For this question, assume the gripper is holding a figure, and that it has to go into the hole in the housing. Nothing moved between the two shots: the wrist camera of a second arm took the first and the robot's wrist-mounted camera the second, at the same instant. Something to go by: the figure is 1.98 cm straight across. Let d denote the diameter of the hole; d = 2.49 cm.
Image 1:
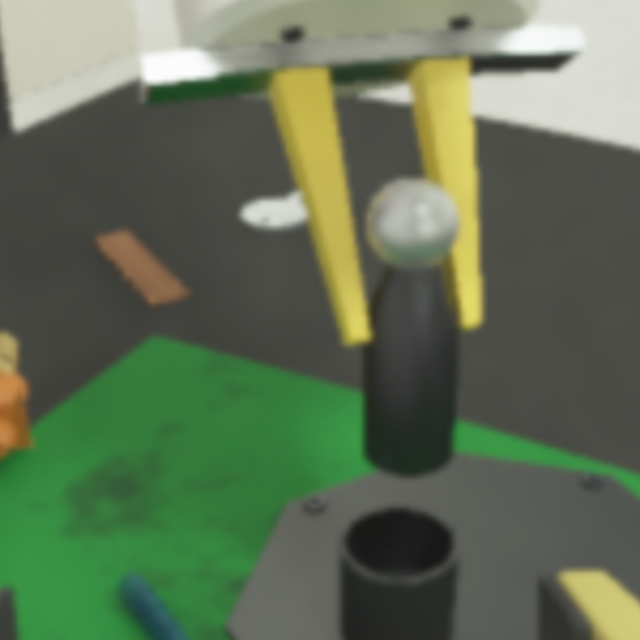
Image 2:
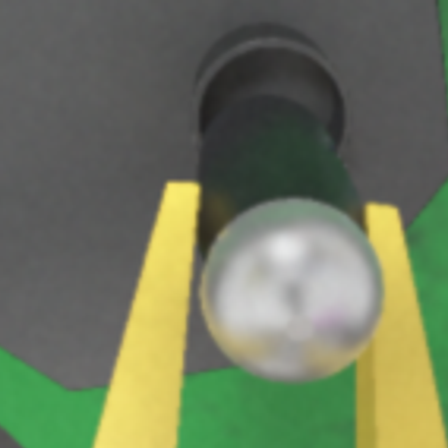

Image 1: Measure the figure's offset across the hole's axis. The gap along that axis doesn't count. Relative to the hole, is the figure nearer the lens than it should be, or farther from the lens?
Farther
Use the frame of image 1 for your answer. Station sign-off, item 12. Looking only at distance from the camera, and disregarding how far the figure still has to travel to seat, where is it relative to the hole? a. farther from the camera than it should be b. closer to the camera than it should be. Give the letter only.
a
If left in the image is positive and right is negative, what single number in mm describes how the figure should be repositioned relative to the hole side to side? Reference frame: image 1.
+1.4 mm
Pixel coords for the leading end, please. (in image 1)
(408, 451)
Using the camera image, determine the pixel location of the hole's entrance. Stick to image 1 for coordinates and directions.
(399, 541)
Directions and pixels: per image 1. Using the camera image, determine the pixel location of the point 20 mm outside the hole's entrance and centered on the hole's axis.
(401, 469)
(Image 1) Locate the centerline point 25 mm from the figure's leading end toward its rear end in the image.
(410, 350)
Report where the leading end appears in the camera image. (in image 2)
(266, 160)
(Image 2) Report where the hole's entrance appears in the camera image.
(272, 119)
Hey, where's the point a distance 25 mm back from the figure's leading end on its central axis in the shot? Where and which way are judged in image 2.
(276, 209)
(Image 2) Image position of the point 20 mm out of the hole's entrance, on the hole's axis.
(279, 146)
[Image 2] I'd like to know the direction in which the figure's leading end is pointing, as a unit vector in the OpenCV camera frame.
[-0.04, -0.40, 0.92]
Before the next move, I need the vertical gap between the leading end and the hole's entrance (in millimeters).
23.1
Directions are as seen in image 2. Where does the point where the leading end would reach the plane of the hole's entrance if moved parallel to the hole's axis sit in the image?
(259, 127)
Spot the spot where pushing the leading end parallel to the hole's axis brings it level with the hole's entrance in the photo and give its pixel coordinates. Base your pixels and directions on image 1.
(405, 535)
